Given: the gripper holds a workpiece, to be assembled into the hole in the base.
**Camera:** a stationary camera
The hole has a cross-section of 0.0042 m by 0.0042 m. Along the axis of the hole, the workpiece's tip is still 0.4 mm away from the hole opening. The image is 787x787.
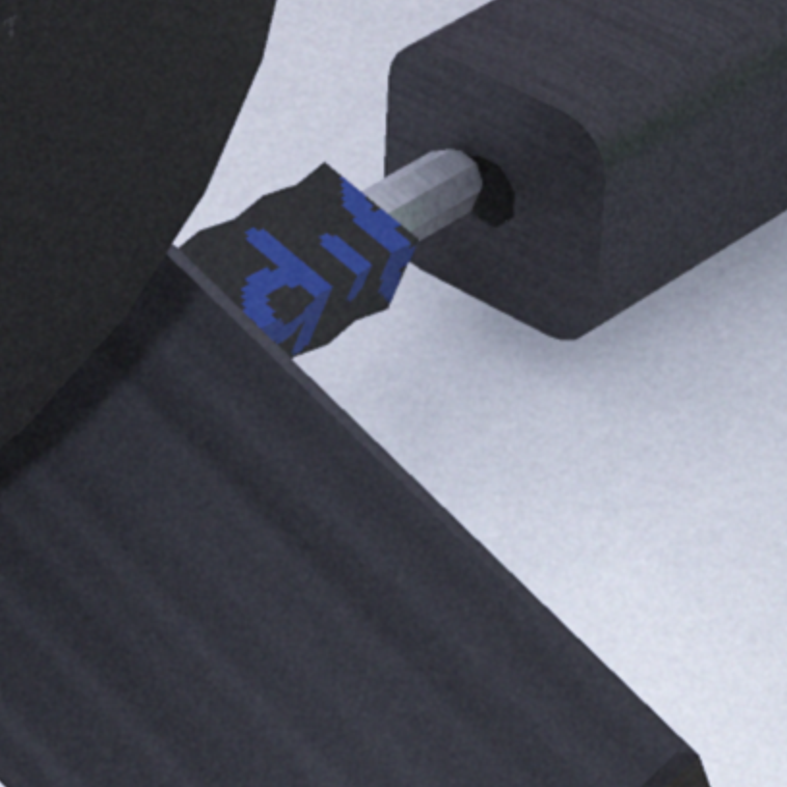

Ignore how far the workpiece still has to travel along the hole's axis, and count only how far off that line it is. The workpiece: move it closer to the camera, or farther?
Closer

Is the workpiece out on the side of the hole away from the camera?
Yes

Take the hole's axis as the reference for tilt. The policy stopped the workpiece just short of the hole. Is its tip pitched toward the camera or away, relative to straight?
Its tip is pitched away from the camera.

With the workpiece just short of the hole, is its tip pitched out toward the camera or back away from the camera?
Back away from the camera

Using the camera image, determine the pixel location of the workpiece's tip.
[460, 176]

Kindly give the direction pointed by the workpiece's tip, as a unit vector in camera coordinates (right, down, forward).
[0.67, -0.39, 0.64]

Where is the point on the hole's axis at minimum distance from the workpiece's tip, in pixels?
[482, 193]

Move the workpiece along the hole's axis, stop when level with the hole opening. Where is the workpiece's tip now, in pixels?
[464, 173]
